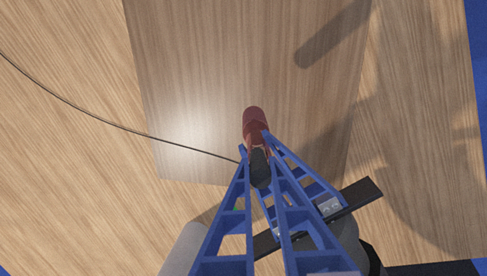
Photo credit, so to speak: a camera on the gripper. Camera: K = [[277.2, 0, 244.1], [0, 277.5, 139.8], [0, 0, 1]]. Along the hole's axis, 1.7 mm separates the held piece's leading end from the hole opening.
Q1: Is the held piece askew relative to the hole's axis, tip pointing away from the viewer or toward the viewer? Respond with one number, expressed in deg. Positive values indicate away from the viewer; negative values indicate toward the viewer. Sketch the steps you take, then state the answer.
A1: If it were straight, the held piece would be seen about 22° from end-on
It's seen about 22° from end-on
Its tail end leans 22 - 22 = 0°
Final answer: 0
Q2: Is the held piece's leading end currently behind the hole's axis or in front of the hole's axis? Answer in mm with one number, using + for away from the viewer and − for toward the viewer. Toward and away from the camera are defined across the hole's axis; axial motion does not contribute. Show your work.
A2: Tip at (257, 153), hole at (259, 156)
Gap along the axis ≈ 1.7 mm
Pushed straight in, it lands at (257, 152)
Its miss has a component of 4.3 px toward the viewer
Scale that way ≈ 1.38 px/mm
Offset = 4.3 / 1.38 = 3.1 mm
Final answer: -3.1
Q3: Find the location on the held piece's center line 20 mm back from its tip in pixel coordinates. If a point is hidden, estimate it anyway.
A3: (258, 166)
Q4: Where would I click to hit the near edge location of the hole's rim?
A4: (258, 148)
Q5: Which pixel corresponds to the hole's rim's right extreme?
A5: (268, 155)
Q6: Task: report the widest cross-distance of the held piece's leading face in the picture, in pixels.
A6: 14
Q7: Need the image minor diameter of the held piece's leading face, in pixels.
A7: 13
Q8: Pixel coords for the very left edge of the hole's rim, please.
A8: (250, 158)
